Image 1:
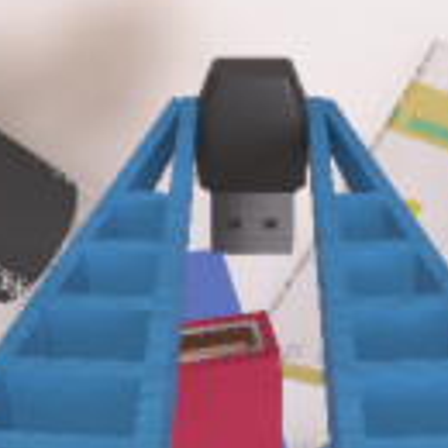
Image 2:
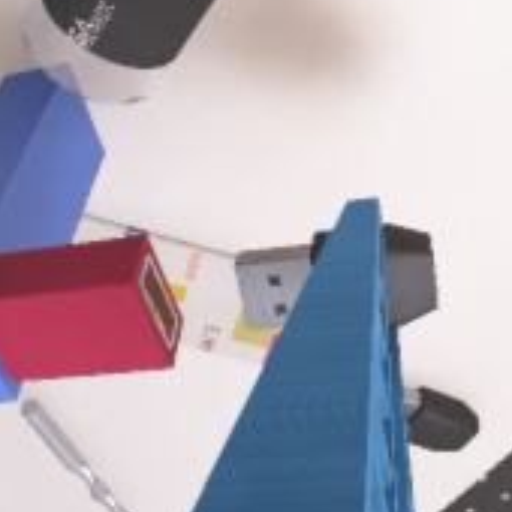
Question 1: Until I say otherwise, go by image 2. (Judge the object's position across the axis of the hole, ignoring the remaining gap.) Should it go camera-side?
Yes.

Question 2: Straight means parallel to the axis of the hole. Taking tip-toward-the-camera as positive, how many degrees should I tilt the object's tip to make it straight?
-2 degrees

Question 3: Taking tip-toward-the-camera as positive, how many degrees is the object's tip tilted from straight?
2 degrees

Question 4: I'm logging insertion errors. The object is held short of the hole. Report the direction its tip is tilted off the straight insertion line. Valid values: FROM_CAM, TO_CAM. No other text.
TO_CAM
